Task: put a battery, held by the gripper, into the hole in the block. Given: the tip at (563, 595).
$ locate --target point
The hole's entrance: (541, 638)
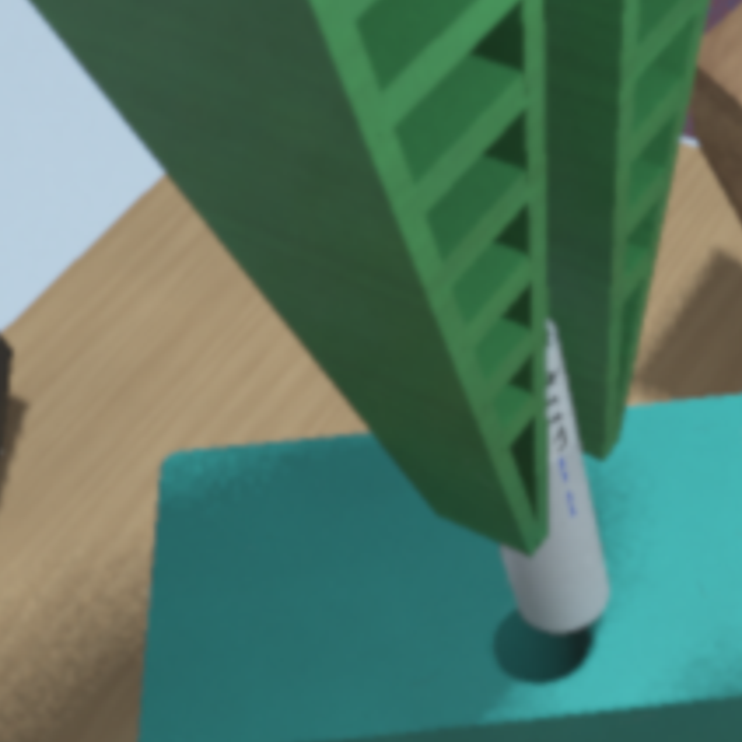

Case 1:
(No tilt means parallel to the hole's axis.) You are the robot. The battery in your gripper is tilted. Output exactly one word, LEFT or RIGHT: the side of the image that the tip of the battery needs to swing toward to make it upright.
LEFT
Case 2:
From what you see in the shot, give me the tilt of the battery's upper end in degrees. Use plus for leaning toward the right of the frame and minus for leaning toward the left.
-4°
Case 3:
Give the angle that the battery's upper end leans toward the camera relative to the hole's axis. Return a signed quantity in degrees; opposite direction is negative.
-3
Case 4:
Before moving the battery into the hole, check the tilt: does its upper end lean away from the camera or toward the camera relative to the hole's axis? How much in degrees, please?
Away, 3°
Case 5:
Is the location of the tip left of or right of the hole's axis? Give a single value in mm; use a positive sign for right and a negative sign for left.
4.5
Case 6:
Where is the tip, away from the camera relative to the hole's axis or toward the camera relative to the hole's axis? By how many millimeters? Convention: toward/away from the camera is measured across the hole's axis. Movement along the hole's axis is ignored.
Away, 2.6 mm
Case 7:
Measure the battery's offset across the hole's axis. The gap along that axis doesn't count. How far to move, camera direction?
2.6 mm toward the camera.
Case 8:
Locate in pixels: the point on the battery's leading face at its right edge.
(608, 586)
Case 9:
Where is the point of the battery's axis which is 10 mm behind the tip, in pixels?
(552, 553)
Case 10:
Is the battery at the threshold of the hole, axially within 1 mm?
No
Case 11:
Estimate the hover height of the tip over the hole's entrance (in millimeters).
6.6 mm
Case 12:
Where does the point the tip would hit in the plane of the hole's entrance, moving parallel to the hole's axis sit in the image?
(567, 620)
